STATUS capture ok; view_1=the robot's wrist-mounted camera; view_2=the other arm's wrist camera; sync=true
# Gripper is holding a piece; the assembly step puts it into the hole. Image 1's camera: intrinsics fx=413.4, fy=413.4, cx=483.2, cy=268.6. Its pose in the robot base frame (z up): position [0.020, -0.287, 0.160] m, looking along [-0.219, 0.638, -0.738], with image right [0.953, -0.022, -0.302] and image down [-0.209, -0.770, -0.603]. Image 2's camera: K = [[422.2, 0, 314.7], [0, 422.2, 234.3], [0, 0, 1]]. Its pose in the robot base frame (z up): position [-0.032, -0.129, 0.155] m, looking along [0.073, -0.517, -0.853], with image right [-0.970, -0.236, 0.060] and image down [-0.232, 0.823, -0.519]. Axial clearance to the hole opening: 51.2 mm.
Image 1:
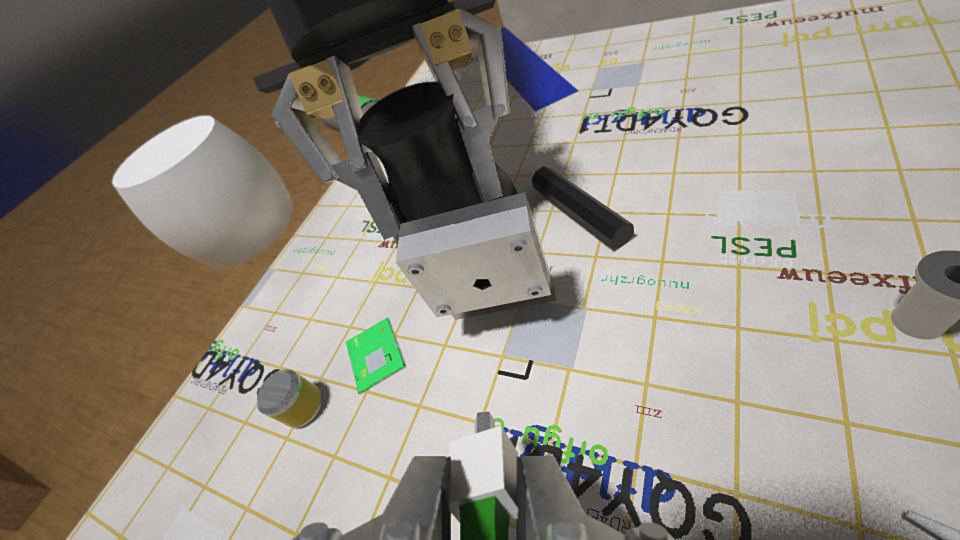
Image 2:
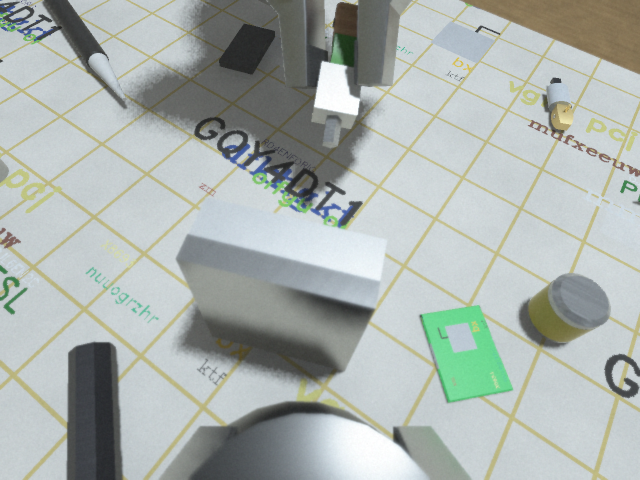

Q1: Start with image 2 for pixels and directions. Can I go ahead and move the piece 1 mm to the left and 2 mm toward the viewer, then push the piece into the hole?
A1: Not yet. Tilt the piece's tail end 8 degrees to the right and 20 degrees away from the viewer, pivoting on its leading end. Roll it 7 degrees clockwise, as seen from its tail end. Then make that move, and slide it straight in.
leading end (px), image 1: (484, 417)
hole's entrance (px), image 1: (482, 284)
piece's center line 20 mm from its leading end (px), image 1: (484, 476)
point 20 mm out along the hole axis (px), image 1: (483, 328)
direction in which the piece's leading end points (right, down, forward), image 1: [0.00, -0.48, 0.88]
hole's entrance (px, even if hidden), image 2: (290, 257)
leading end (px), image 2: (329, 144)
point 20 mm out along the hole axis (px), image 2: (306, 207)
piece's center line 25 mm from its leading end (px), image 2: (338, 84)
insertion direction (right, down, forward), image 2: [-0.24, 0.82, -0.52]
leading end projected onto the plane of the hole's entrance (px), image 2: (293, 260)
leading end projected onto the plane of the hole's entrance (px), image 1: (481, 287)
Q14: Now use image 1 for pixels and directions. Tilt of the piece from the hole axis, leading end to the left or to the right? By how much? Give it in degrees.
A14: 1 degree right
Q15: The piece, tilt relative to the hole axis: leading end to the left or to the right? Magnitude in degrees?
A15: 1 degree right
